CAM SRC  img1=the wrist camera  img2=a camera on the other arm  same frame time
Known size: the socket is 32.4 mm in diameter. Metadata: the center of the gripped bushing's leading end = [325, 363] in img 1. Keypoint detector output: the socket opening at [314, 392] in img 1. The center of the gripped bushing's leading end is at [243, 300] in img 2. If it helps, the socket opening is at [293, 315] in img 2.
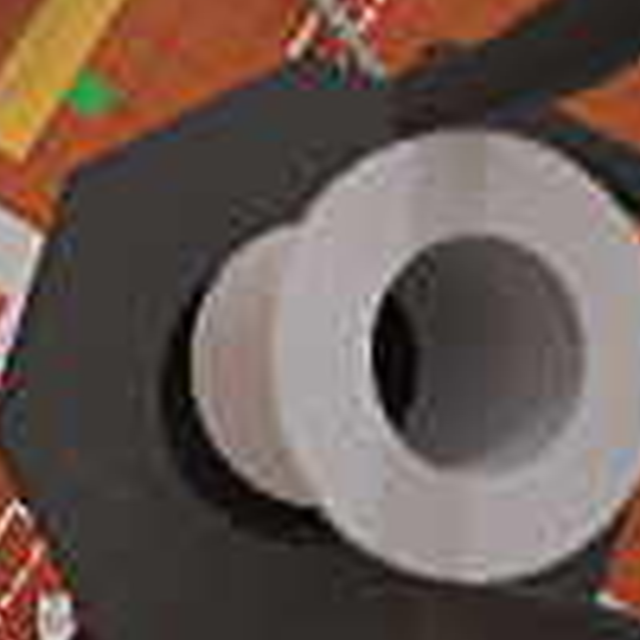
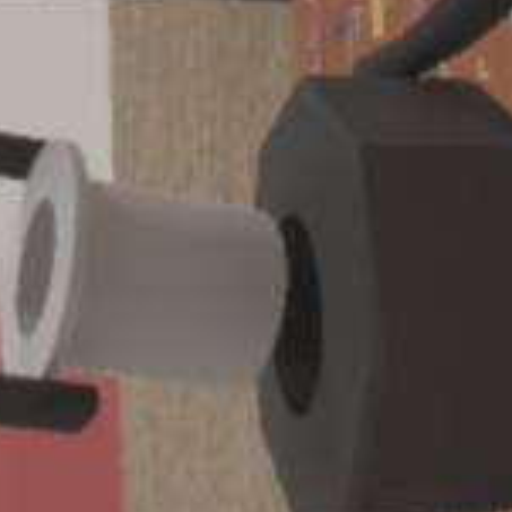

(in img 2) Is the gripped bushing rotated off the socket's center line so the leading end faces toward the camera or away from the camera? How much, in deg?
Away, 13°
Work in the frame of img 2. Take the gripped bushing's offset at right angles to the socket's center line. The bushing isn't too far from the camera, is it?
Yes, it is.
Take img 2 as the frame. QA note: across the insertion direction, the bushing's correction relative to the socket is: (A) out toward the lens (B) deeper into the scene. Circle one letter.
A
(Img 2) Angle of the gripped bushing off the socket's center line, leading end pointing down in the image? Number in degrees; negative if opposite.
10
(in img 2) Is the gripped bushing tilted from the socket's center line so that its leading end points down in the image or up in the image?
Down
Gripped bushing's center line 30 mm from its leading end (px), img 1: [460, 356]
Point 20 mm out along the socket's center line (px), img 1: [339, 397]
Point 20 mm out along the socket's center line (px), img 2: [167, 320]
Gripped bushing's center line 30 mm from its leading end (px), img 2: [60, 272]
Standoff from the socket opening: 8 mm
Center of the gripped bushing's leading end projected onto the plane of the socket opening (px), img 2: [290, 298]
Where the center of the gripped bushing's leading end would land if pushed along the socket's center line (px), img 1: [316, 362]
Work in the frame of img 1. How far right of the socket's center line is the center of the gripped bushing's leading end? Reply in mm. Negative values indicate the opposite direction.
0
